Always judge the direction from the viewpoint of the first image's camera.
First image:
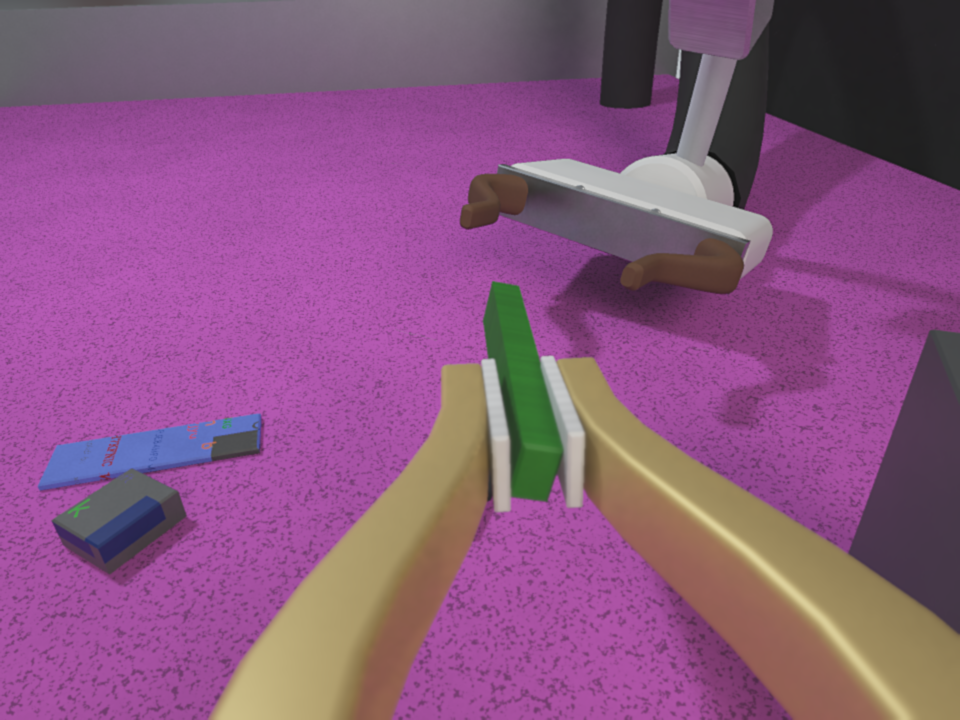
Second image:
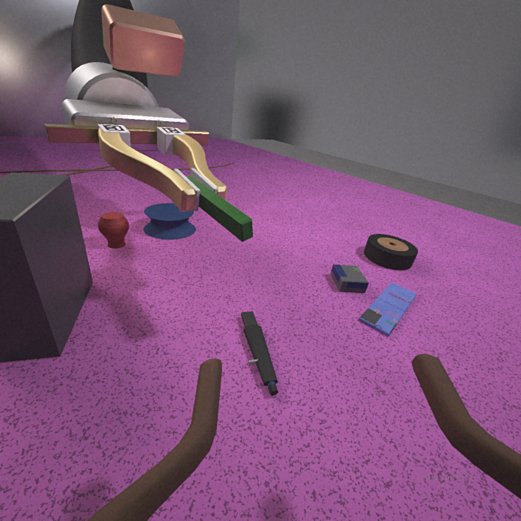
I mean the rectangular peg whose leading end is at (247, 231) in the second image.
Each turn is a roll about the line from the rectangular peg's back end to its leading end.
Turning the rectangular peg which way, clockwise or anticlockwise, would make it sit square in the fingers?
anticlockwise
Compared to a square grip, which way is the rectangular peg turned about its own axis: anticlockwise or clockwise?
clockwise
